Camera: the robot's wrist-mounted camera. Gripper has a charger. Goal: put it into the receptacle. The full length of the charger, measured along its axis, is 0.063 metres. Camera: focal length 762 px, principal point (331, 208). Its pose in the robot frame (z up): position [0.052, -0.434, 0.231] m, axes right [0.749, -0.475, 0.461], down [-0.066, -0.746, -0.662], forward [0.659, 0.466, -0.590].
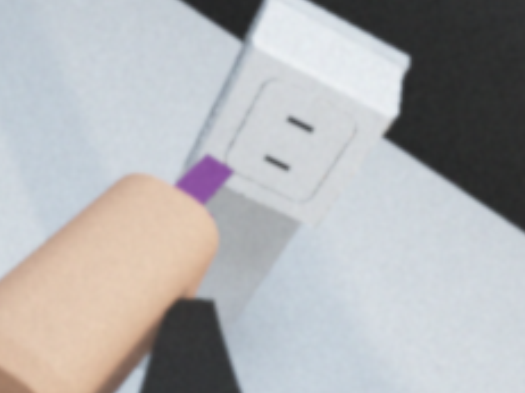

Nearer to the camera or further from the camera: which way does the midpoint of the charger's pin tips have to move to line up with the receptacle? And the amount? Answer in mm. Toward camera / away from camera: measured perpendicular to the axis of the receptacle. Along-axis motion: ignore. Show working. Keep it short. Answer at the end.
Tip at (210, 186), receptacle at (288, 144)
Gap along the axis ≈ 30.6 mm
Pushed straight in, it lands at (242, 107)
Its miss has a component of 19.2 px nearer to the camera
Scale that way ≈ 3.6 px/mm
Offset = 19.2 / 3.6 = 5.3 mm
Answer: Further, 5.3 mm
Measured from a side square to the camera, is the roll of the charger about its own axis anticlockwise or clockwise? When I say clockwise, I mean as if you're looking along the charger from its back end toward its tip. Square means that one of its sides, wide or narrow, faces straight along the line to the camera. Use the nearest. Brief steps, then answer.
Across its tip, its midline runs from (196, 178) to (223, 195)
Square to the camera, that would run from (198, 175) to (221, 197)
So it's rolled about 15° anticlockwise
Answer: Anticlockwise
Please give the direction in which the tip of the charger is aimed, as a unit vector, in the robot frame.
[0.81, 0.59, 0.01]
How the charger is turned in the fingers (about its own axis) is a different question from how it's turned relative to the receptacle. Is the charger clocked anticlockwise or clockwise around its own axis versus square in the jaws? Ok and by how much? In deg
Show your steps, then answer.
Across its tip, its midline runs from (196, 178) to (223, 195)
Square in the fingers, that would run from (195, 183) to (224, 189)
So it's rolled about 24° clockwise
Answer: Clockwise, 24 deg
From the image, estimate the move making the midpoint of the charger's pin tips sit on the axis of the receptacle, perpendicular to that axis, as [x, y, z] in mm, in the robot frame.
[10.2, -8.6, -3.4]
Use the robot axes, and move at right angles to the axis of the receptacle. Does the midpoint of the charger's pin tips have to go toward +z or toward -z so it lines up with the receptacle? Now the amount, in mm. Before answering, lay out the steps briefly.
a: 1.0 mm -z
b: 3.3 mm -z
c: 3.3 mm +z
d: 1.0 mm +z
Move to the right ≈ 12.7 mm, along [0.76, -0.64, 0.15]
Move further from the camera ≈ 5.3 mm, along [0.11, -0.09, -0.99]
z: 12.7 × 0.15 + 5.3 × -0.99 = -3.3 mm
Answer: b
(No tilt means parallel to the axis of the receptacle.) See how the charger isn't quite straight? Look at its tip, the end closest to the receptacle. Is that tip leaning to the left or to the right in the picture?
Right
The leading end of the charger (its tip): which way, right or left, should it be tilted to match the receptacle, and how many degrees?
Left, 14°
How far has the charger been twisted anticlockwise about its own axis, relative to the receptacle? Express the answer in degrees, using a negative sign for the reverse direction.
3
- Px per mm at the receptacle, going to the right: 4.3
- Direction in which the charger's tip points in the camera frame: [0.33, -0.50, 0.80]
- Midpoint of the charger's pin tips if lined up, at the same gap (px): (264, 226)
